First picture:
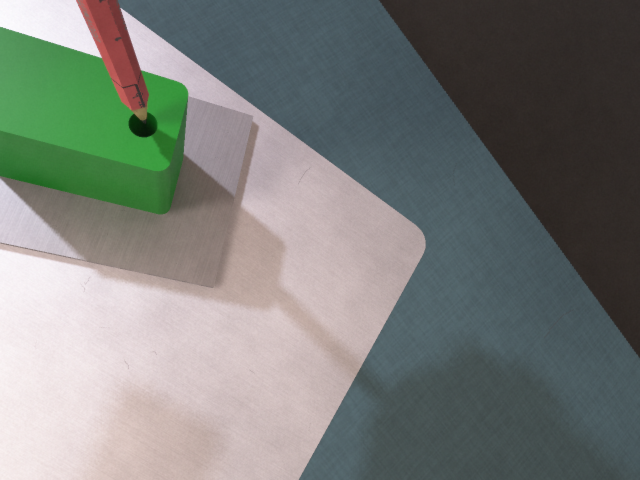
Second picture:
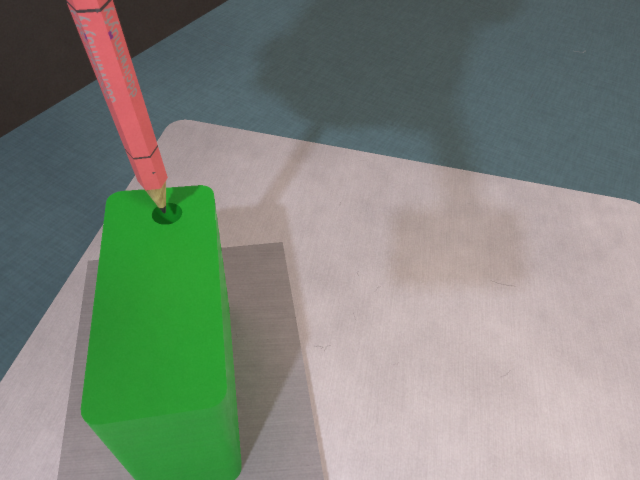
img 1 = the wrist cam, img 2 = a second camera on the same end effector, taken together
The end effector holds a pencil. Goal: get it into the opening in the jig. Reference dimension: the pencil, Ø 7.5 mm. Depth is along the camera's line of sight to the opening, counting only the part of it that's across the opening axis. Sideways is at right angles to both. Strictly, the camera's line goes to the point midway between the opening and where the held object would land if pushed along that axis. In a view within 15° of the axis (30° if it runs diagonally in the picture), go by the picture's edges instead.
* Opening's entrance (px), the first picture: x=143, y=124
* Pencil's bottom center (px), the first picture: x=144, y=122
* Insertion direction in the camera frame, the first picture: [-0.29, 0.16, 0.94]
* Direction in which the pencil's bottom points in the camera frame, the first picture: [-0.17, 0.22, 0.96]
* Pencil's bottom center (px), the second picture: x=164, y=212
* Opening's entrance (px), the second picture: x=167, y=213
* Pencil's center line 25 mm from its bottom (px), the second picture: x=143, y=152
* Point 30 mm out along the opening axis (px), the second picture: x=145, y=127
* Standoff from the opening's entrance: 0.2 mm
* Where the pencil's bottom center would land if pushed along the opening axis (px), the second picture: x=164, y=212
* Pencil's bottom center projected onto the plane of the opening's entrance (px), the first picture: x=145, y=122
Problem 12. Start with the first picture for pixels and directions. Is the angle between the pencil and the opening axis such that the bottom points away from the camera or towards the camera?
Towards
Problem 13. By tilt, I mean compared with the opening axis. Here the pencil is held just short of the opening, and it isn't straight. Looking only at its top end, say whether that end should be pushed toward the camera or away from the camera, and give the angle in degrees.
Toward the camera, 4°
